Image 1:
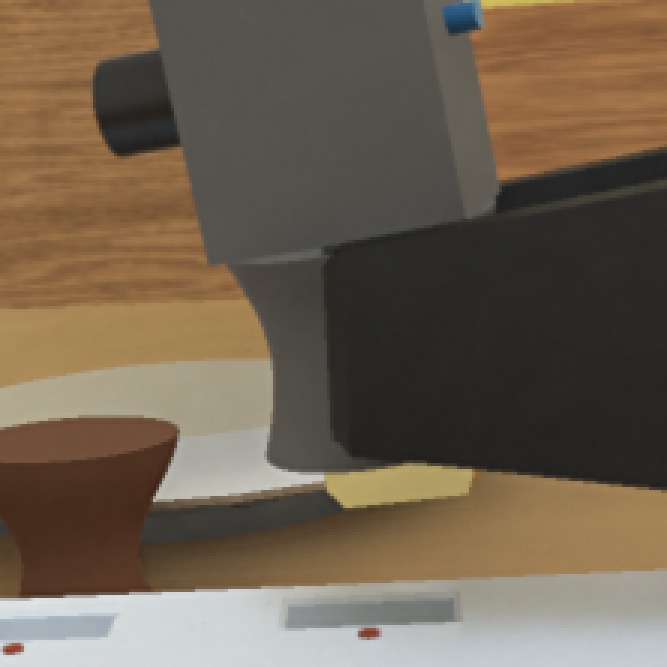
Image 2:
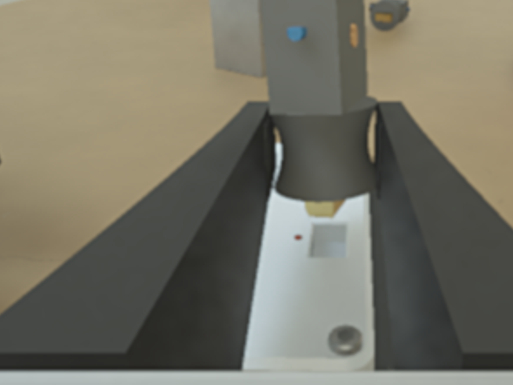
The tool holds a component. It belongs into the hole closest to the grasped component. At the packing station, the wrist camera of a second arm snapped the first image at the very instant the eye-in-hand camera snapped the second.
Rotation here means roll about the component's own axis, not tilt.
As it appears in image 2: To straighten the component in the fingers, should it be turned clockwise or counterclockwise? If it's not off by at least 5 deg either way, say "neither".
Counterclockwise
